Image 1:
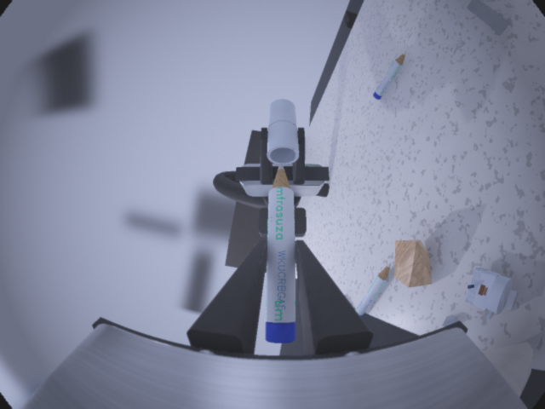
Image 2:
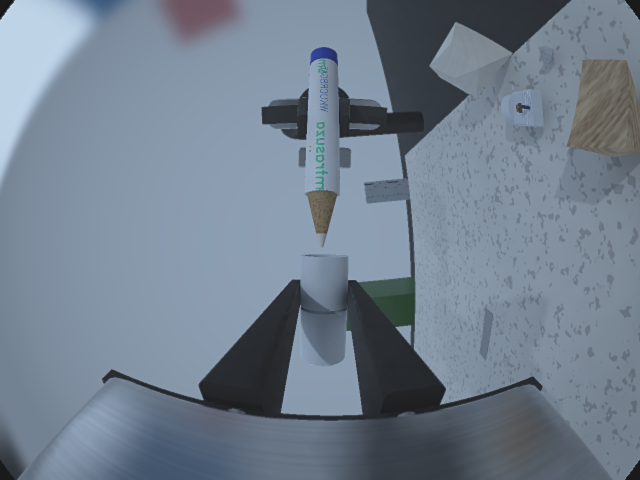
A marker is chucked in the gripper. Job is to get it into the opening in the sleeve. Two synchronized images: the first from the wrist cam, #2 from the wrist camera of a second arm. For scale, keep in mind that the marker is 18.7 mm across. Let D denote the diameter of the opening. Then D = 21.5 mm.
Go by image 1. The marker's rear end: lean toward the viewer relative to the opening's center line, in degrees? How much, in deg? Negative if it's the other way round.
4
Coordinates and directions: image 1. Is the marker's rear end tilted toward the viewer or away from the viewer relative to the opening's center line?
toward
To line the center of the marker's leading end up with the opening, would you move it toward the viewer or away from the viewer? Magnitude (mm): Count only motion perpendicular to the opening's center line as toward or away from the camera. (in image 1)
toward, 5.3 mm
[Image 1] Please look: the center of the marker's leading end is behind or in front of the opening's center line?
behind
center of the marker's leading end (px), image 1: (281, 164)
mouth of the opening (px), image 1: (283, 155)
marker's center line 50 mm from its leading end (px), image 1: (281, 220)
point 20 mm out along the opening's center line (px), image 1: (283, 176)
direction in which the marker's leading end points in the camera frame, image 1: [0.02, -0.89, 0.45]
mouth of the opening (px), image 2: (324, 255)
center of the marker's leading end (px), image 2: (321, 247)
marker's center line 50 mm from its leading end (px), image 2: (322, 156)
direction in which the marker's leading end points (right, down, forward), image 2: [-0.02, 1.00, -0.06]
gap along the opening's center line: 4.6 mm
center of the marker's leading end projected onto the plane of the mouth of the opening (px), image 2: (321, 256)
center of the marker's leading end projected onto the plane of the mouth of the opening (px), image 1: (281, 159)
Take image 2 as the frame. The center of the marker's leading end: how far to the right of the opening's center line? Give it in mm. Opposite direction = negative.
-1.7
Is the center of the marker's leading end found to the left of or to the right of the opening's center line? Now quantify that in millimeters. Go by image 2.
left, 1.7 mm
